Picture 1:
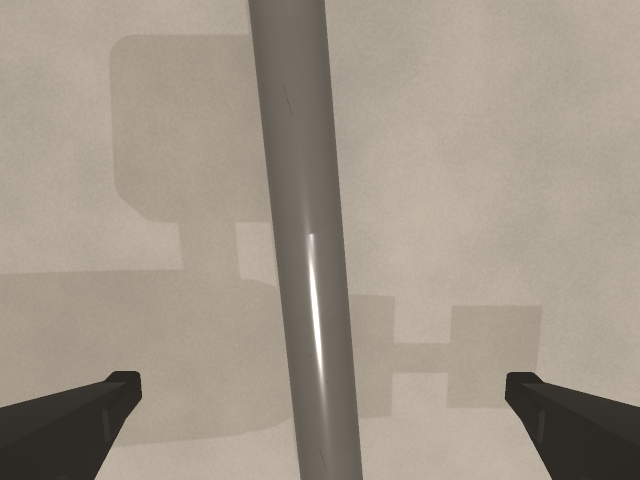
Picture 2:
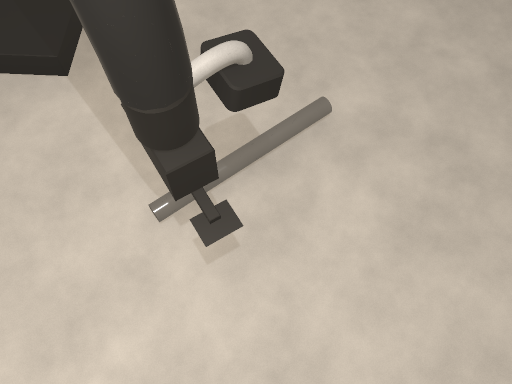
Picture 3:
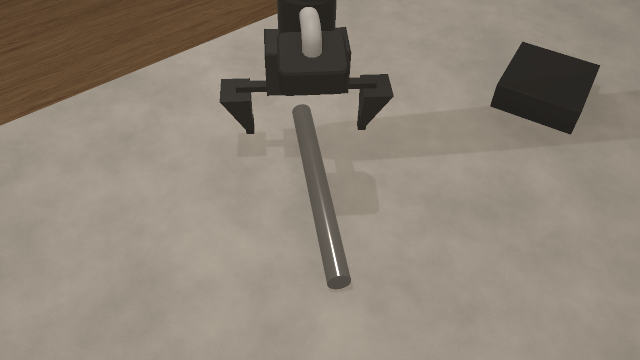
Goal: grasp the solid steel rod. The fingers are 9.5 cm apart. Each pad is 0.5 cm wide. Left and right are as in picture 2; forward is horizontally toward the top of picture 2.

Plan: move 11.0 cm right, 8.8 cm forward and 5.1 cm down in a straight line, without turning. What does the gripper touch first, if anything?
The table
